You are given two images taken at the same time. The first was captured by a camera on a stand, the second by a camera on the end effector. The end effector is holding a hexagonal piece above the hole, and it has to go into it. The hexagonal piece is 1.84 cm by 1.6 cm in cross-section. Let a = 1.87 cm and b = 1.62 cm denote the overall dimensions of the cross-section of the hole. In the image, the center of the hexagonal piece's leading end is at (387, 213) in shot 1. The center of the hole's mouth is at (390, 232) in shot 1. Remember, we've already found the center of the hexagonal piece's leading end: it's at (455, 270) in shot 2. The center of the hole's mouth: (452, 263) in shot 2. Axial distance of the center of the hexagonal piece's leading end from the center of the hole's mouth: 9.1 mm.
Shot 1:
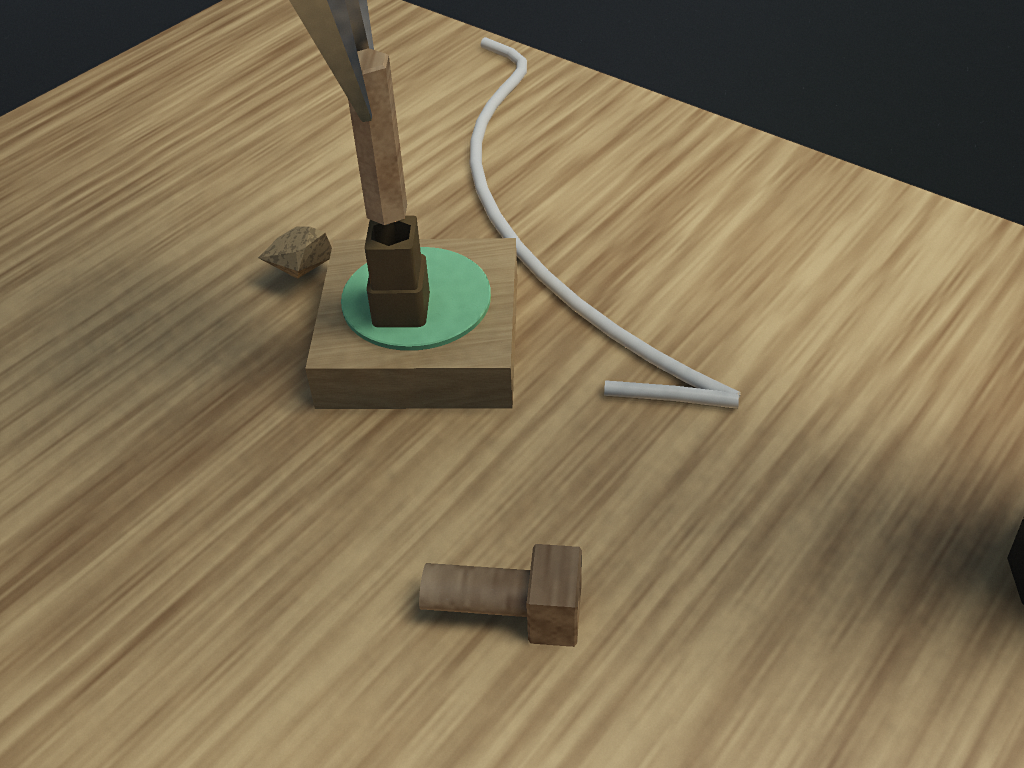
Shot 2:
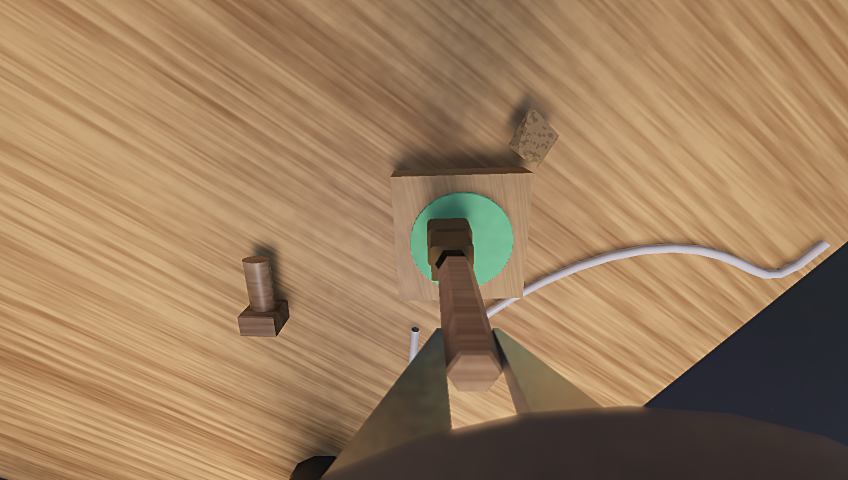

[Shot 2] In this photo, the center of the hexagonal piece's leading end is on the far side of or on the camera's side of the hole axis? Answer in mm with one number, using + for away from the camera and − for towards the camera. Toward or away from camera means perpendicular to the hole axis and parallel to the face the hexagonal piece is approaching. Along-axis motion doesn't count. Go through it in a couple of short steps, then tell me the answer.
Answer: Shot 2: tip at (455, 270), hole at (452, 263)
Shot 1: tip at (387, 213), hole at (390, 232)
Let g be the gap along the axis, d the offset away from shot 2's camera, and s the offset to the right in shot 2
s ≈ 1.1 mm
In shot 2 it looks 3.5 mm out along the axis: 0.43 g + 0.9 d - 0.01 s = 3.5
In shot 1 it looks 7.9 mm out along the axis: 0.79 g - 0.02 d + 0.61 s = 7.9
Solving: g = 9.1 mm, d = -0.5 mm
Final answer: -0.5
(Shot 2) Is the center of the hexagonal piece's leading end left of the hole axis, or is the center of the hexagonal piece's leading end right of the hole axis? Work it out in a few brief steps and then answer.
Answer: Tip at (455, 270), hole at (452, 263)
Gap along the axis ≈ 9.1 mm
Pushed straight in, it lands at (454, 262)
Its miss has a component of 2.2 px right
Scale that way ≈ 1.88 px/mm
Offset = 2.2 / 1.88 = 1.2 mm
Final answer: right
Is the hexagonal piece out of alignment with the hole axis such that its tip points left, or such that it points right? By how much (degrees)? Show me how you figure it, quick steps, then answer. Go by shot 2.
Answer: Tip at (455, 270)
50 mm back along its center line: (466, 330)
If it were straight, that would be at (466, 330)
The difference has a component of 0.0 px left
At about 2.74 px/mm, that's 0.0 / 2.74 = 0.0 mm
Its back end leans asin(0.0 / 50) = 0° that way
Final answer: 0 degrees
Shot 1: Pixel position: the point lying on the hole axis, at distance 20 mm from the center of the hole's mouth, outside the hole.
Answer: (385, 193)
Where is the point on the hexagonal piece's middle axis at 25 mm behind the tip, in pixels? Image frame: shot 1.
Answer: (380, 163)
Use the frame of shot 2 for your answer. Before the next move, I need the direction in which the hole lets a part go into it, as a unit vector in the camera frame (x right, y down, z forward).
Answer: [0.00, -0.37, 0.93]
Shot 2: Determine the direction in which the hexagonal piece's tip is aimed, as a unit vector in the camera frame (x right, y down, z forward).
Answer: [0.00, -0.37, 0.93]
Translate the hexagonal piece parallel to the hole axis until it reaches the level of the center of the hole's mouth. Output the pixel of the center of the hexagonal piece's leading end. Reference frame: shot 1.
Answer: (389, 230)
